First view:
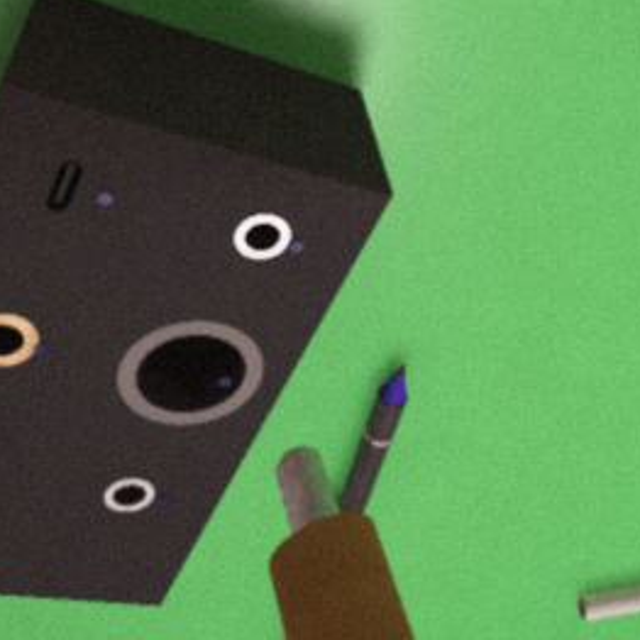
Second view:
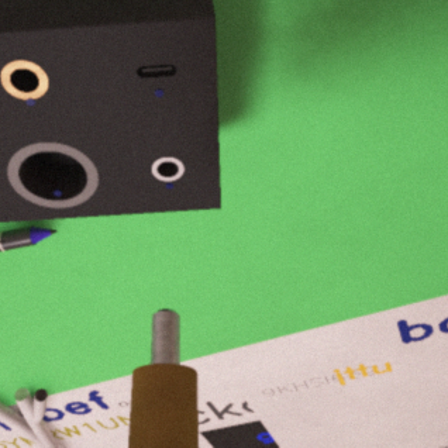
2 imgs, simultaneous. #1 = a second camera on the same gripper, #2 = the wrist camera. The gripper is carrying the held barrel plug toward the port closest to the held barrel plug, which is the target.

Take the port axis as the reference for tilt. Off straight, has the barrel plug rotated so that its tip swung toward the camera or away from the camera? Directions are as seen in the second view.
Toward the camera
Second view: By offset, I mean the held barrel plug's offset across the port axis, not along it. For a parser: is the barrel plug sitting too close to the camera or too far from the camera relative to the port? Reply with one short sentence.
It is too far from the camera.
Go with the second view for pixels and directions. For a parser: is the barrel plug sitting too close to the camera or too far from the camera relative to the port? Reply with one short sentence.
It is too far from the camera.
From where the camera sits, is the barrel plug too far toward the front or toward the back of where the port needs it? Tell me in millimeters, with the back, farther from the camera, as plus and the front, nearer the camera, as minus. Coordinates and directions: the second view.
+2.0 mm
